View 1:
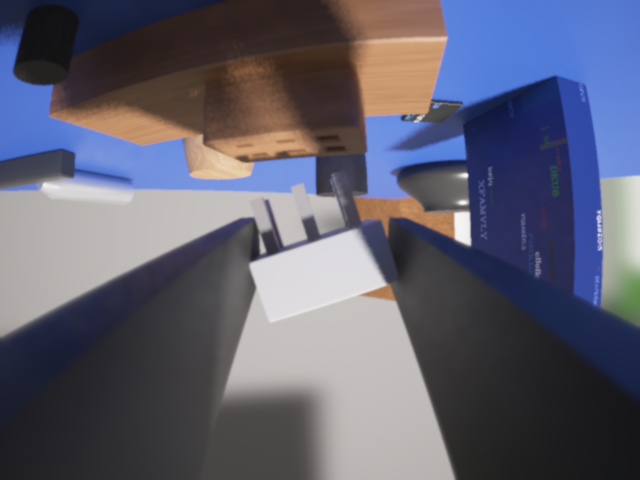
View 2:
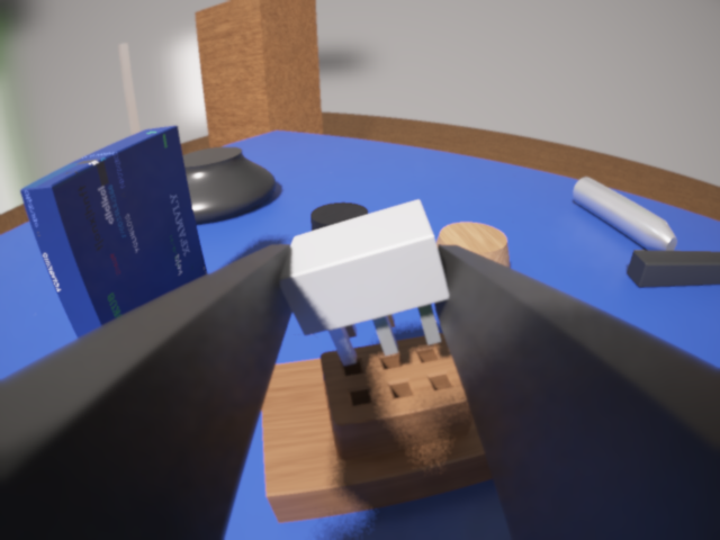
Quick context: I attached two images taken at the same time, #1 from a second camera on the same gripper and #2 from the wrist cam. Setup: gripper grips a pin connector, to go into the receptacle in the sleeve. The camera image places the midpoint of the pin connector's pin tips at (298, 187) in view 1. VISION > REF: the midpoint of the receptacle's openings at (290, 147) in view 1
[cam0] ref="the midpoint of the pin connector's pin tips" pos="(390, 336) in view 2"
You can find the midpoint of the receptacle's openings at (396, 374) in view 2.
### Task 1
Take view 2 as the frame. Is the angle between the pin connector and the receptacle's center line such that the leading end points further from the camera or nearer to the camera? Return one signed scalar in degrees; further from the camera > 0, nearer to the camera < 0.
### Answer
-2
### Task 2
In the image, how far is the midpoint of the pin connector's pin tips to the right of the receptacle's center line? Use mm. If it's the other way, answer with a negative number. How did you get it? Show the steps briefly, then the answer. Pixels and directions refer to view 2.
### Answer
Leading end at (390, 336), receptacle at (396, 374)
Gap along the axis ≈ 11.1 mm
Pushed straight in, it lands at (389, 364)
Its miss has a component of 6.7 px to the left
Scale that way ≈ 3.32 px/mm
Offset = 6.7 / 3.32 = 2.0 mm
So: -2.0
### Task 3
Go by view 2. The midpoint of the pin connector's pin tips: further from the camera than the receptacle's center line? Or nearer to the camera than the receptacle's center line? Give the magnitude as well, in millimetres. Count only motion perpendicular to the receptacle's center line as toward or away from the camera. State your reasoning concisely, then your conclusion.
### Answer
View 2: leading end at (390, 336), receptacle at (396, 374)
View 1: leading end at (298, 187), receptacle at (290, 147)
Let g be the gap along the axis, d the offset away from view 2's camera, and s the offset to the right in view 2
s ≈ -2.0 mm
In view 2 it looks 10.7 mm out along the axis: 0.7 g + 0.71 d + 0.01 s = 10.7
In view 1 it looks 11.8 mm out along the axis: 0.97 g + 0.24 d = 11.8
Solving: g = 11.1 mm, d = 4.1 mm
So: further, 4.1 mm
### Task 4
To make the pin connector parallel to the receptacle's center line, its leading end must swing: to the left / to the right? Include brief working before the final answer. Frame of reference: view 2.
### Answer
Leading end at (390, 336)
30 mm back along its center line: (357, 246)
If it were straight, that would be at (391, 243)
The difference has a component of 33.8 px to the left
At about 4.0 px/mm, that's 33.8 / 4.0 = 8.4 mm
Its rear end leans asin(8.4 / 30) = 16° that way, so its leading end points to the right
So: left
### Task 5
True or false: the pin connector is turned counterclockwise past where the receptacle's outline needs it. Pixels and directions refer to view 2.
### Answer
False
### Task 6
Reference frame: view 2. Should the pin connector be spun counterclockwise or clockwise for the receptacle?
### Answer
Counterclockwise
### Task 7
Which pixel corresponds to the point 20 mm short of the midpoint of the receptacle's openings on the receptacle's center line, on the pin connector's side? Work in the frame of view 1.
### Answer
(292, 216)
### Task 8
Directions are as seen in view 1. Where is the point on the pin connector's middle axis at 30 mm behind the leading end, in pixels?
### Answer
(329, 283)
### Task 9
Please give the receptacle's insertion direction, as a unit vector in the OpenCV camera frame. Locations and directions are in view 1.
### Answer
[-0.03, -1.00, -0.02]
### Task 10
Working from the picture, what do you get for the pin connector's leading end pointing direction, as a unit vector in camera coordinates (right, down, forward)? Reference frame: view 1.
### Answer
[-0.31, -0.95, -0.06]
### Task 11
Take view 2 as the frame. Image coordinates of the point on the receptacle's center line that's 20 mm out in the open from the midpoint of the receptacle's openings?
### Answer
(397, 321)
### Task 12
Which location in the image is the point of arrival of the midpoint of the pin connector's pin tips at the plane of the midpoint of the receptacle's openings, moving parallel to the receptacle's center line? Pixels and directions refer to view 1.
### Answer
(297, 150)
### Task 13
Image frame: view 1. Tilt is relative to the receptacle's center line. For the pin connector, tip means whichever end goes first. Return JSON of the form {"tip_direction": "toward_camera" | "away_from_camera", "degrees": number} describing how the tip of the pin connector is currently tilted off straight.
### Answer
{"tip_direction": "toward_camera", "degrees": 2}
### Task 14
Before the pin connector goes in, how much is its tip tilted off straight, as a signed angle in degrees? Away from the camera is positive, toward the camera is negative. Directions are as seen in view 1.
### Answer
-2°
